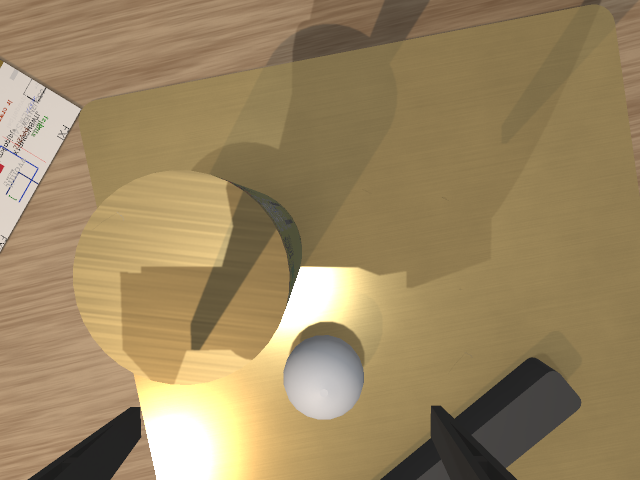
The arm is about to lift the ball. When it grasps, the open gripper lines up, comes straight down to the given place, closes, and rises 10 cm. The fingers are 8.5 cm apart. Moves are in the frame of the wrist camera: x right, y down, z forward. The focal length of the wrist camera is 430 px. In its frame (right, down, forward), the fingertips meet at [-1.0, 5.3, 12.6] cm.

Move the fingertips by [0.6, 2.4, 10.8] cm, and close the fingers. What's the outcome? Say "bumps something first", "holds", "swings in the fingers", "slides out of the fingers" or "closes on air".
holds

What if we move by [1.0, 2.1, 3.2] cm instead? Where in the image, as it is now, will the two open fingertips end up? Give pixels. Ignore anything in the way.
[202, 442] and [434, 441]

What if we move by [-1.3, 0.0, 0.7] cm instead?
[106, 412] and [381, 411]

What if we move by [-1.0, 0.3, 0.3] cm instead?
[110, 428] and [393, 427]

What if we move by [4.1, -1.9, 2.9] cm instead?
[287, 335] and [523, 334]

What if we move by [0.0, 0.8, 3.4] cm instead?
[178, 405] and [407, 404]

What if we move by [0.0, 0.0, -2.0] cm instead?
[106, 457] and [451, 455]

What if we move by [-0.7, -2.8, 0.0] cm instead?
[117, 327] and [407, 326]
